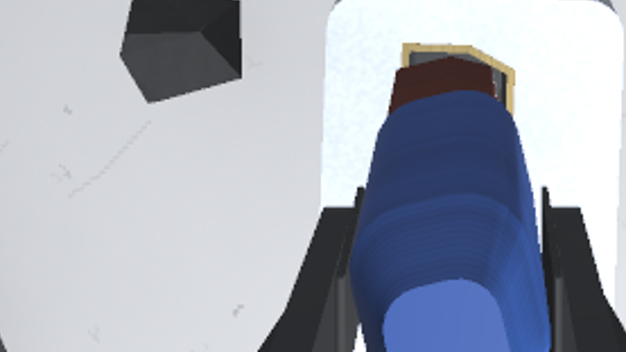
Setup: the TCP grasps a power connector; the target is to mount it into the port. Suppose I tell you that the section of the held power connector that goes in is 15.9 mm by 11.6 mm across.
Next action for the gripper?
Turn the power connector 16° clockwise, as seen from its tail end. Then guide it straight in.
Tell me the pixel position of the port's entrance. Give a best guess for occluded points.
(456, 118)
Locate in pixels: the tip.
(456, 118)
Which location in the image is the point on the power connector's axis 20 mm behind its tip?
(453, 203)
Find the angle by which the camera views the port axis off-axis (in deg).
24
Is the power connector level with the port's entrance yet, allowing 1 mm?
yes
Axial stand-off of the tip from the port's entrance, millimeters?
0 mm
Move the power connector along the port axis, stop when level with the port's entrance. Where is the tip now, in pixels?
(456, 118)
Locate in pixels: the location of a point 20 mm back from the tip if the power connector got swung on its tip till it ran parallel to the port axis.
(453, 203)
